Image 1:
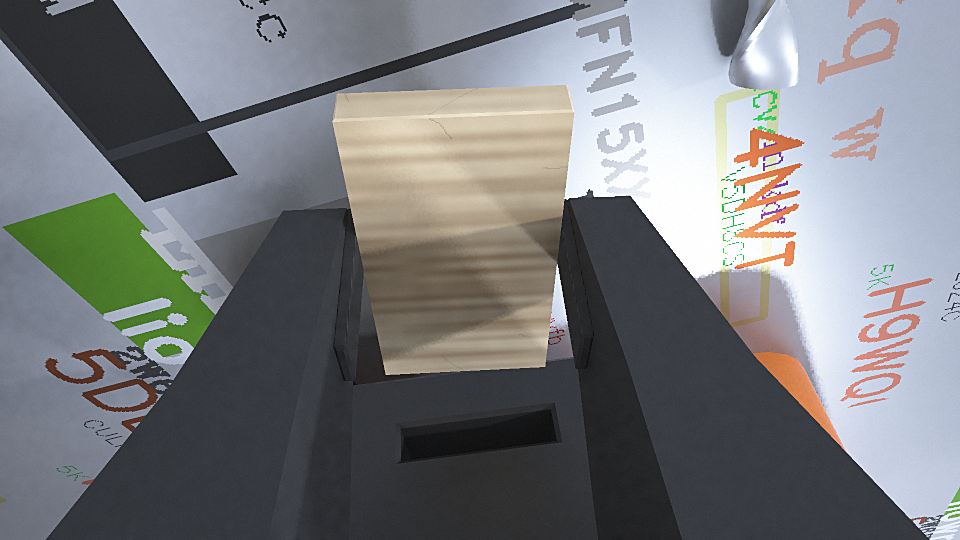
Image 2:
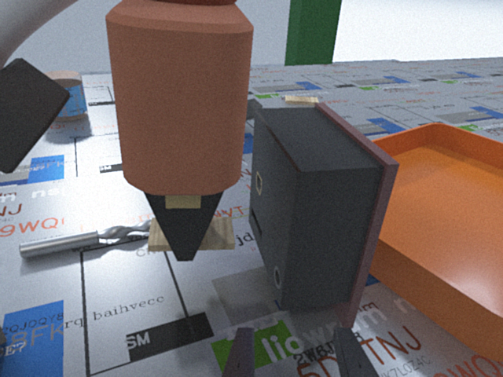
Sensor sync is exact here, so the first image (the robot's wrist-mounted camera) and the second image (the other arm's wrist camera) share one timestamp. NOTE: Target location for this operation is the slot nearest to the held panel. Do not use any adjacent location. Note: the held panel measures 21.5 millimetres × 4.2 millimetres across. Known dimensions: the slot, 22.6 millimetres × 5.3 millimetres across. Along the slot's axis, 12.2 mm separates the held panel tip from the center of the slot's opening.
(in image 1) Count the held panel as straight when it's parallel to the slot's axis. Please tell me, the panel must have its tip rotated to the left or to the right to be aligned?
To the right.

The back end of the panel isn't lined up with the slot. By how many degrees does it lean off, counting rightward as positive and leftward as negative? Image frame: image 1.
+4°

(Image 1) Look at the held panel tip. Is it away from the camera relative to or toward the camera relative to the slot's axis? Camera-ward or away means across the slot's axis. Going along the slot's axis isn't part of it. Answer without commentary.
Away

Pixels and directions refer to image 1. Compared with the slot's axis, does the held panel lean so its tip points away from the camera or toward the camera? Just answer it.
Away

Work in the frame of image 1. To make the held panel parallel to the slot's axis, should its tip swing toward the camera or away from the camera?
Toward

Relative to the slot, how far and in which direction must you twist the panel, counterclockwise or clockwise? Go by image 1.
Twist it 3° counterclockwise.

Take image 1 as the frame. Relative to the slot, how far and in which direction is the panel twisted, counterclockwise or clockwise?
It's twisted 3° clockwise.
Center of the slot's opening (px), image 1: [476, 432]
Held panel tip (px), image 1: [465, 358]
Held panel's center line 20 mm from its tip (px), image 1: [460, 262]
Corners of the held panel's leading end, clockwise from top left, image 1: [387, 349], [541, 342], [545, 367], [386, 375]
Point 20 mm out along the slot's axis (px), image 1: [462, 352]
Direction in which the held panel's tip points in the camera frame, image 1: [0.01, 0.65, 0.76]
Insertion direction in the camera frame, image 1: [0.09, 0.67, 0.73]
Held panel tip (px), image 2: [232, 232]
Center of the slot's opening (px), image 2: [256, 223]
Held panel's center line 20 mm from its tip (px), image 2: [194, 233]
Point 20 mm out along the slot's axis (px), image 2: [218, 226]
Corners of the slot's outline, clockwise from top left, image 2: [251, 207], [261, 232], [261, 240], [251, 215]
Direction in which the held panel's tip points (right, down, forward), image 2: [0.99, 0.00, 0.17]
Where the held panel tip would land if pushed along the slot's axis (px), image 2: [255, 230]
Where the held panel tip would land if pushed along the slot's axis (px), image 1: [473, 405]
